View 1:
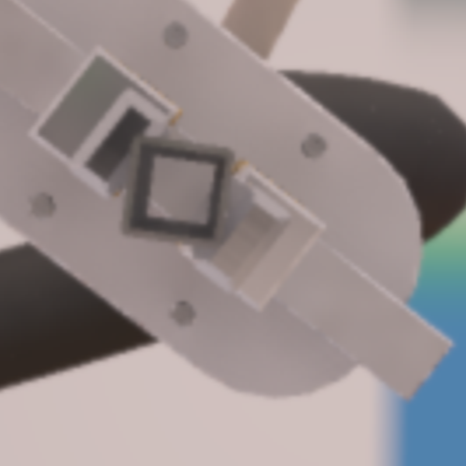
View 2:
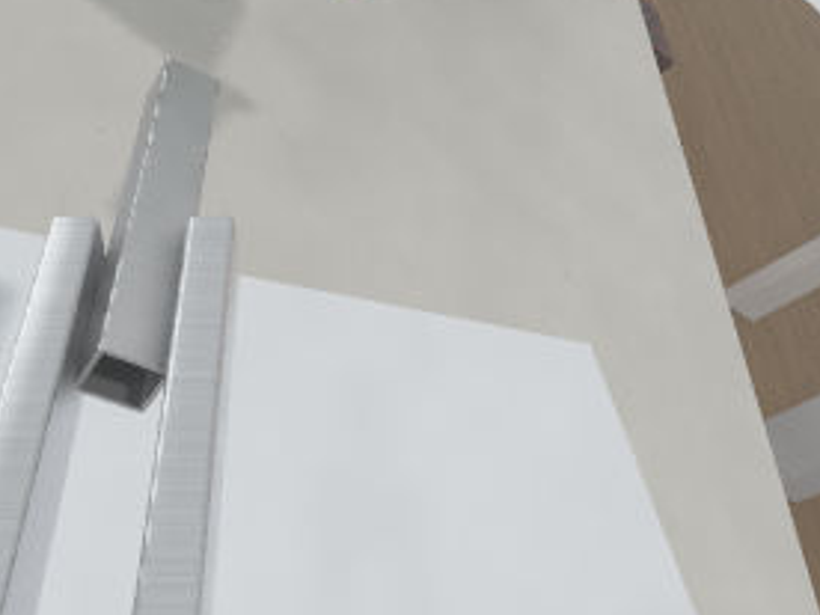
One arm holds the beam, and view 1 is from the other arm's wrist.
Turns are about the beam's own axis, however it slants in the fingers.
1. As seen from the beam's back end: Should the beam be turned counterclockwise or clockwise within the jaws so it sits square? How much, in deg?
counterclockwise, 30°
